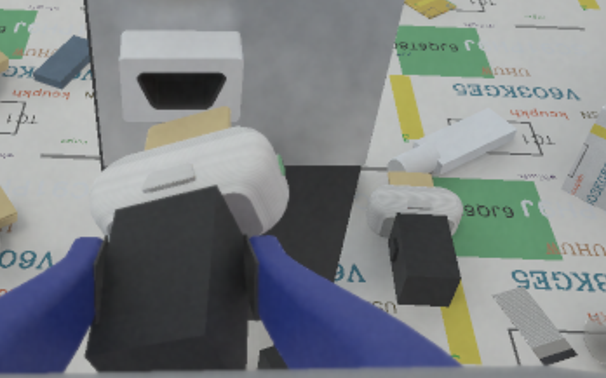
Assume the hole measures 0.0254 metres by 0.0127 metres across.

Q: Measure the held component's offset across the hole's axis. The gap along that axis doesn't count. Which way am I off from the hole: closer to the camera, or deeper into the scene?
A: Closer to the camera.
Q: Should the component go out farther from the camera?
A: Yes
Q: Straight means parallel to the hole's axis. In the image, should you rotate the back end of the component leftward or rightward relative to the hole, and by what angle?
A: Rightward, 6°
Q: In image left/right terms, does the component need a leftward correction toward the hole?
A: Yes
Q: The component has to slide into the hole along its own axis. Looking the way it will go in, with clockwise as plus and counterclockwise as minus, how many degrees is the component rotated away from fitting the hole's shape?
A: -23°
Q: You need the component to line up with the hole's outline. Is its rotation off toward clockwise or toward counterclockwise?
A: It's off toward counterclockwise.
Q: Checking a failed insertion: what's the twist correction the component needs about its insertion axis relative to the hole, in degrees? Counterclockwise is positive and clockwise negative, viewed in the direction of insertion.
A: -23°
